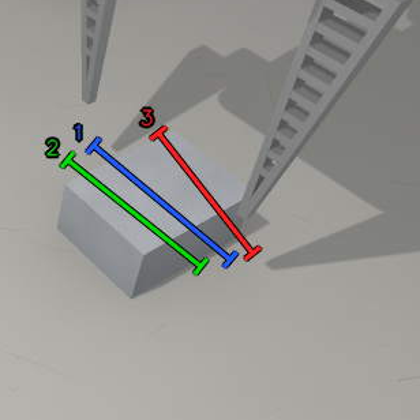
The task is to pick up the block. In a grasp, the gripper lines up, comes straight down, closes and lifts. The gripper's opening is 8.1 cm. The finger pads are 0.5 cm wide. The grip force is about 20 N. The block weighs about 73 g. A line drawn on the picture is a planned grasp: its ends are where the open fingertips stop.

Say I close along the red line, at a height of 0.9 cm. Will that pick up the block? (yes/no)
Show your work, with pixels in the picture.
Open fingertips: (158, 133) and (252, 253)
Way in: clear.
The fingers overlap it by 1.8 cm from their tips.
They only catch its edge, so the first finger pushes it aside.
Answer: no
